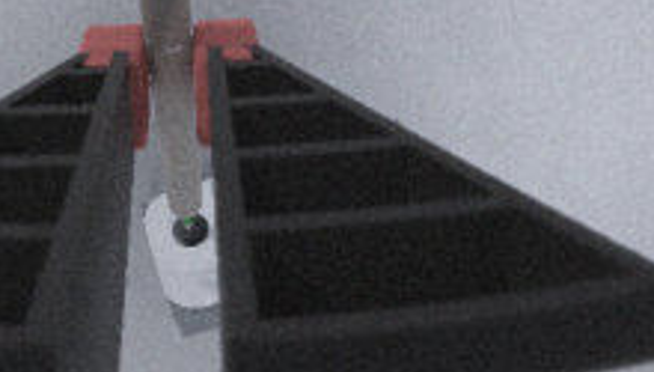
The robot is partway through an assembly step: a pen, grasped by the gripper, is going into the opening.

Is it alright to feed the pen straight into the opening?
Not yet. Swing the pen's rear end 5° left and 14° down in the image, pivoting on its leading end. Then slide it straight in.
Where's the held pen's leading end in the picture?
x=187, y=226
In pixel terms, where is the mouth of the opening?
x=190, y=228
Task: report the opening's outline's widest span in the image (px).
37 px
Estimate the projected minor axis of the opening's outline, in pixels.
36 px
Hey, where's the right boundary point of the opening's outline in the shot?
x=208, y=227
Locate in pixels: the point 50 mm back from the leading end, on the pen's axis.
x=178, y=131
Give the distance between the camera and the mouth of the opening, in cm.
23.0 cm
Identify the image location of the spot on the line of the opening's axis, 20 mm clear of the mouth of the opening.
x=179, y=217
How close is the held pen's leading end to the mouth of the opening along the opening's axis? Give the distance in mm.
Hard to tell from nearly end-on: about 0 to 11 mm. A look from the side would settle it.
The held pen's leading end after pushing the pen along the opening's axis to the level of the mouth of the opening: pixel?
x=189, y=228
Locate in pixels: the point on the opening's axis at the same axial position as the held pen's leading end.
x=188, y=226
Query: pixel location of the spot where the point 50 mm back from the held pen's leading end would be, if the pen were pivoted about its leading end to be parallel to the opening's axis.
x=155, y=194
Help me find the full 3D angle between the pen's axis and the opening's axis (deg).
14°
